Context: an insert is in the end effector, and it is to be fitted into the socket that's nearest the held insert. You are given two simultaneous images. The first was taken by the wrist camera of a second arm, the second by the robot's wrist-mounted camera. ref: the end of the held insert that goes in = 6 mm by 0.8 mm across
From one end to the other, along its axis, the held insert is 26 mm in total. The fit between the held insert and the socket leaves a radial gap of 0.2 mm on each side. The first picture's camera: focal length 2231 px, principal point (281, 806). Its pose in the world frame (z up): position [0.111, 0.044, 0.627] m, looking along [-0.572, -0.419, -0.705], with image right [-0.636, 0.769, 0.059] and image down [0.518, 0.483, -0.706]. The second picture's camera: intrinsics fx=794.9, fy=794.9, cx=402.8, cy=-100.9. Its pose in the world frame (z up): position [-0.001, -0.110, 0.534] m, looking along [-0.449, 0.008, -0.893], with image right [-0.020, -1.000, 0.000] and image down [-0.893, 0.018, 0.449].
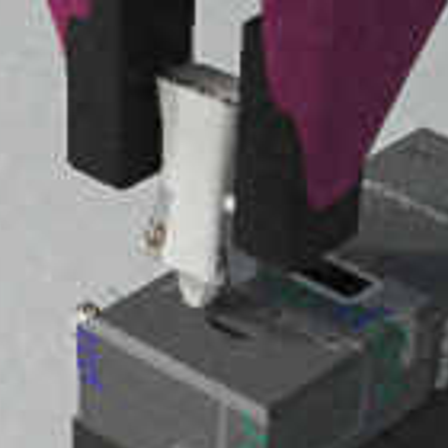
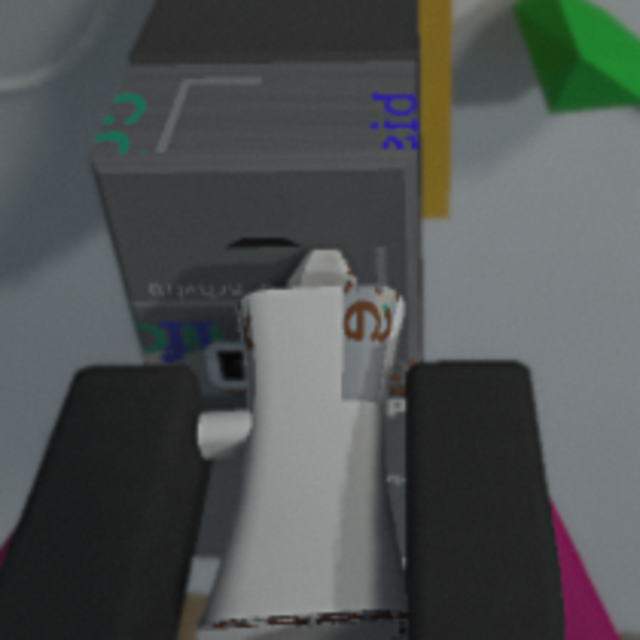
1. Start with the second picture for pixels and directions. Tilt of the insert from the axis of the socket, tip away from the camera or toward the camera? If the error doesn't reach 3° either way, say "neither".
Toward

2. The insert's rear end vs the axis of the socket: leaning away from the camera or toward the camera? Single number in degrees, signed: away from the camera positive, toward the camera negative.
8

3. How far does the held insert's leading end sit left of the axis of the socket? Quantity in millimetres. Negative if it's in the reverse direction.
-6

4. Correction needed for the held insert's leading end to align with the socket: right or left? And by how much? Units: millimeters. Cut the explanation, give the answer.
6 mm left

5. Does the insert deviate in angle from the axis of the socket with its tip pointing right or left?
Left

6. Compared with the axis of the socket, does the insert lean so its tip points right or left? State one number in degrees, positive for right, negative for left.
-4

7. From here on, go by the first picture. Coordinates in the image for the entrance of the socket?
(226, 330)

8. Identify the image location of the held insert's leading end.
(192, 304)

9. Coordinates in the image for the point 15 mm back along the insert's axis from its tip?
(205, 181)

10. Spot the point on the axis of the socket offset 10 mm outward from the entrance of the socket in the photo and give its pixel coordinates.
(230, 254)

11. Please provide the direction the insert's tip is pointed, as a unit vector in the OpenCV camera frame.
[-0.12, 0.80, 0.59]

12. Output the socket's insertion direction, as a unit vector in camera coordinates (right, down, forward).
[-0.06, 0.71, 0.71]

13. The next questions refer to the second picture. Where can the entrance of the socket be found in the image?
(263, 242)

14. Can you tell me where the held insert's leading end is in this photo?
(323, 251)

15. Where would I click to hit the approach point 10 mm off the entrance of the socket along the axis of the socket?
(243, 346)

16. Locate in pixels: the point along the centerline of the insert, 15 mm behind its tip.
(316, 438)

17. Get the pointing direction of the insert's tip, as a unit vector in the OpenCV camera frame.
[-0.05, -0.58, 0.81]

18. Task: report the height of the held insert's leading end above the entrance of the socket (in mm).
1

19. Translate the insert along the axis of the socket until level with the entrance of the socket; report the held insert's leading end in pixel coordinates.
(324, 244)

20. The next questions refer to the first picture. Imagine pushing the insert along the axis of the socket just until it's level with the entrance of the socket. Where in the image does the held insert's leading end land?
(192, 310)
